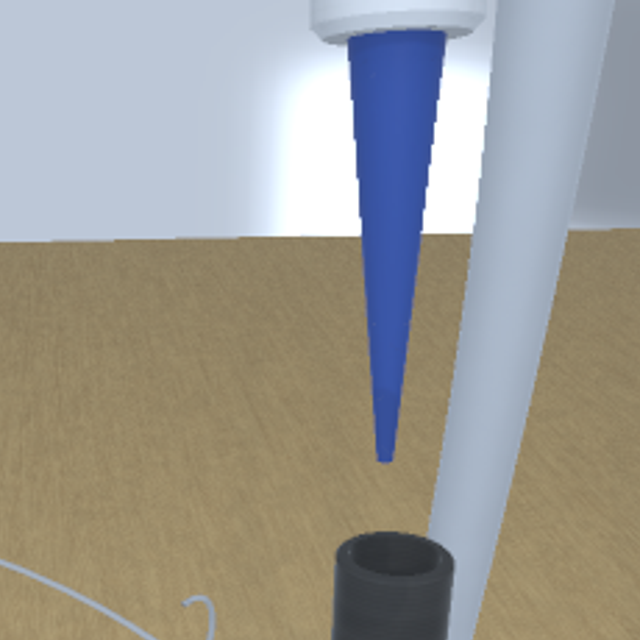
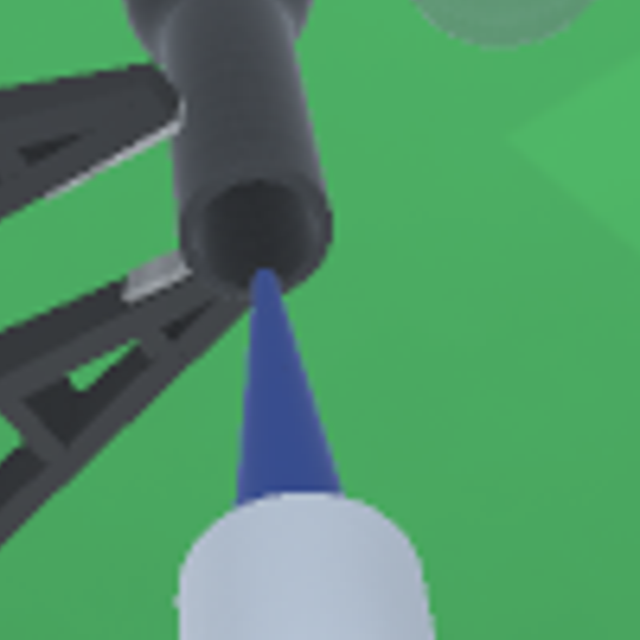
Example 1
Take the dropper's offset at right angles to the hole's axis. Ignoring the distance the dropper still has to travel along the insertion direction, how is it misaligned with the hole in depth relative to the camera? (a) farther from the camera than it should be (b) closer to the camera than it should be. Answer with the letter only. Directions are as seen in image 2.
b
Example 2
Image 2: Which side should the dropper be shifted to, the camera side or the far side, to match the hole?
The far side, 1.9 mm.
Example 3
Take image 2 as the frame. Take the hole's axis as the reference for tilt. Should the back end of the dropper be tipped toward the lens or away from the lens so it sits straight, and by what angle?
Away from the lens, 2°
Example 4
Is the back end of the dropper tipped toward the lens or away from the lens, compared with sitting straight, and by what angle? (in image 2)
Toward the lens, 2°
